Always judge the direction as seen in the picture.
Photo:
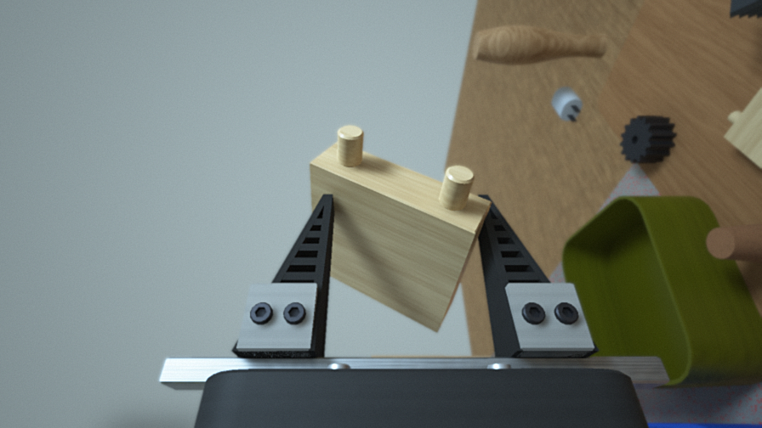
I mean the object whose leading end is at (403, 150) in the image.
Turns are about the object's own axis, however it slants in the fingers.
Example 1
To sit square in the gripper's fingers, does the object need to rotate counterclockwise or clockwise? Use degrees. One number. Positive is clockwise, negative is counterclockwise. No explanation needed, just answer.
-29
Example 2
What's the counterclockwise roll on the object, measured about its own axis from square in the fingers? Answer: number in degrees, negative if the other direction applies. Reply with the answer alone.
-29
